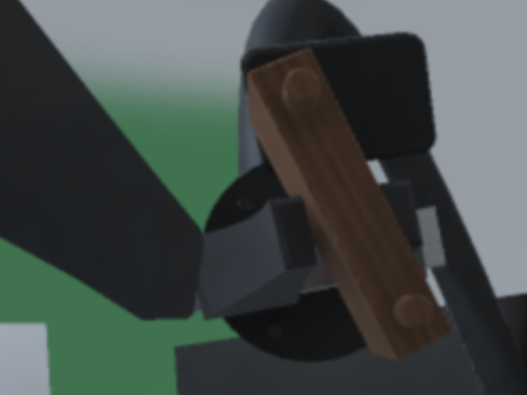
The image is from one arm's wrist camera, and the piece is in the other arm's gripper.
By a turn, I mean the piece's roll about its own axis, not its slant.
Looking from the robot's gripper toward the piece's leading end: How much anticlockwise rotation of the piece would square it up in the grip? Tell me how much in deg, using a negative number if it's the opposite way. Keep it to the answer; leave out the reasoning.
16
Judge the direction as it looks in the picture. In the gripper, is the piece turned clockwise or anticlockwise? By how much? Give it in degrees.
anticlockwise, 16°
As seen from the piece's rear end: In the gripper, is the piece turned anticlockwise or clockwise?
clockwise
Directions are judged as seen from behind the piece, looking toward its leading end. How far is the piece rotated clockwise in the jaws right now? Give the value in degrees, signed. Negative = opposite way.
16
